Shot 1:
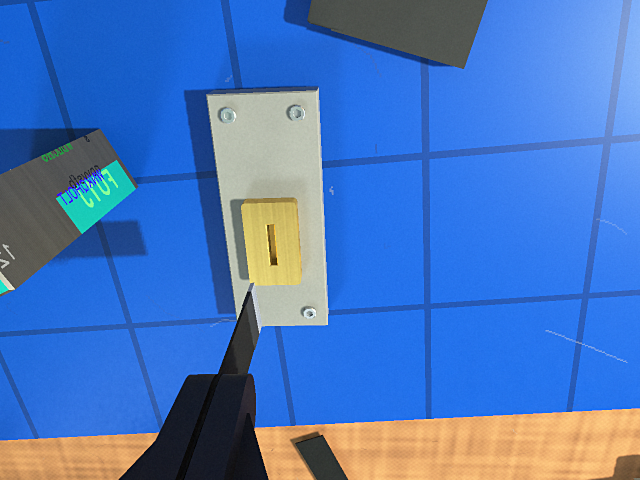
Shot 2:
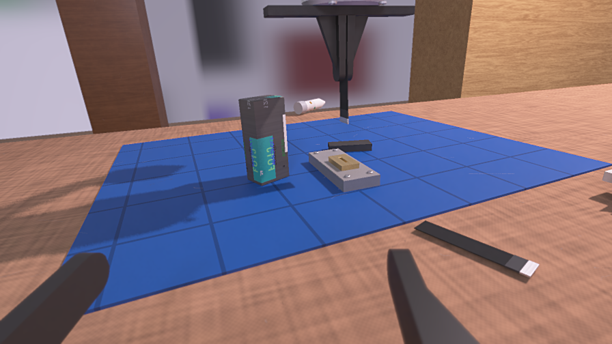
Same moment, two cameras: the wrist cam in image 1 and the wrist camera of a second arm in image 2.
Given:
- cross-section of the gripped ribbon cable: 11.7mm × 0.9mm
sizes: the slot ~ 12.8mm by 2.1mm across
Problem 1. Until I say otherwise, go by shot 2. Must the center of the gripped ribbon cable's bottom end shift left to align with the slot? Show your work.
Leading end at (344, 122), slot at (343, 159)
Gap along the axis ≈ 30.0 mm
Pushed straight in, it lands at (344, 160)
Its miss has a component of 0.8 px right
Scale that way ≈ 1.27 px/mm
Offset = 0.8 / 1.27 = 0.6 mm
=> yes
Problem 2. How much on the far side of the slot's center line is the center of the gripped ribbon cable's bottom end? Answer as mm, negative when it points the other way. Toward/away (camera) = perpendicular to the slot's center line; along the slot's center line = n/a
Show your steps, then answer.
Shot 2: leading end at (344, 122), slot at (343, 159)
Shot 1: leading end at (256, 304), slot at (271, 245)
Let g be the gap along the axis, d the offset away from shot 2's camera, and s the offset to the right in shot 2
s ≈ 0.7 mm
In shot 2 it looks 27.9 mm out along the axis: 0.95 g + 0.32 d = 27.9
In shot 1 it looks 14.3 mm out along the axis: 0.44 g - 0.9 d + 0.09 s = 14.3
Solving: g = 29.8 mm, d = -1.3 mm
=> -1.3
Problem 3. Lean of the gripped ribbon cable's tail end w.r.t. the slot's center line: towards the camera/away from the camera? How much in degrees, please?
0 degrees
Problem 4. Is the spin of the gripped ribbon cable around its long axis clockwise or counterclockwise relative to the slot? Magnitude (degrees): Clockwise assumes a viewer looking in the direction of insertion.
4 degrees counterclockwise
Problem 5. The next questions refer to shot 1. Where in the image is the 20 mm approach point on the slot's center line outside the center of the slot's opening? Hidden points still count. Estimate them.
(261, 278)
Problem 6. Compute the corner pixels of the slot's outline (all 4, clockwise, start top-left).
(266, 225), (273, 225), (277, 265), (270, 265)
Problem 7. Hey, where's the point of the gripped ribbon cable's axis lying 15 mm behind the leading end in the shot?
(244, 341)
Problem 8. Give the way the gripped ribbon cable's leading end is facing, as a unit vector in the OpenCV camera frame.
[0.05, -0.42, 0.91]
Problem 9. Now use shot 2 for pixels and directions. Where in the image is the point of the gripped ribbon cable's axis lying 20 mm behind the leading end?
(343, 95)
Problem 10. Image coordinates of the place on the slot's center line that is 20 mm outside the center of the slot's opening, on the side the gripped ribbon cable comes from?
(343, 135)
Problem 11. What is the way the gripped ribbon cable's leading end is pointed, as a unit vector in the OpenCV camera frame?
[0.05, 0.93, 0.35]
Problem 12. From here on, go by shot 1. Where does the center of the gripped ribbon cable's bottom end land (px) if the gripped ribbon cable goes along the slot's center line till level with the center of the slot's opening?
(272, 250)
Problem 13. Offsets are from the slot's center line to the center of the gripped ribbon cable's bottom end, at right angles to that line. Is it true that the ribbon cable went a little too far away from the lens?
Yes
